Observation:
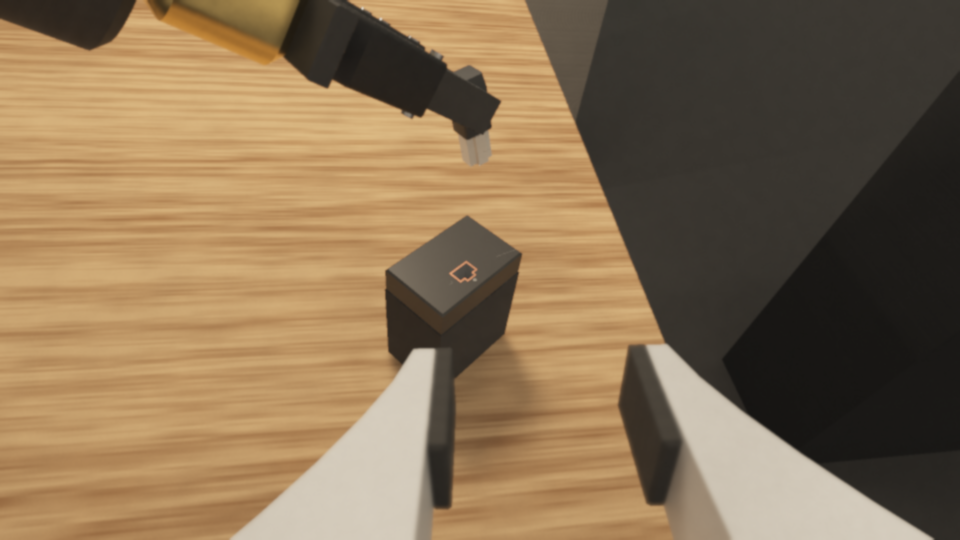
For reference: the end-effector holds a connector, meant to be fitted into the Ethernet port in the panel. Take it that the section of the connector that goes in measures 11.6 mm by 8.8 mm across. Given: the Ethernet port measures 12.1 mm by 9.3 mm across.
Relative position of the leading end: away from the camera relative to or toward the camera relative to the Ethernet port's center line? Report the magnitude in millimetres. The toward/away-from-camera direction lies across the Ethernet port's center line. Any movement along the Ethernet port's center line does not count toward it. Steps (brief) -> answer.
Leading end at (477, 158), Ethernet port at (463, 271)
Gap along the axis ≈ 76.2 mm
Pushed straight in, it lands at (464, 269)
Its miss has a component of 1.9 px away from the camera
Scale that way ≈ 1.36 px/mm
Offset = 1.9 / 1.36 = 1.4 mm
=> 1.4 mm away
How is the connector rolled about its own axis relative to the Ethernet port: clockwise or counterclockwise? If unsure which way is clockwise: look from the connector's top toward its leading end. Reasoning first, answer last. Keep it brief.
Across its leading end, its midline runs from (466, 164) to (487, 153)
Matched to the Ethernet port, that would run from (468, 165) to (485, 151)
So it's rolled about 13° clockwise
=> clockwise
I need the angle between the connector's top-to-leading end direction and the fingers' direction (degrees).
45
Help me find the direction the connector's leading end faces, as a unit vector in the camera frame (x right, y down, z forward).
[0.13, 0.67, 0.73]
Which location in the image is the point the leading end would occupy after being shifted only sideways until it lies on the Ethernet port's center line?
(476, 160)
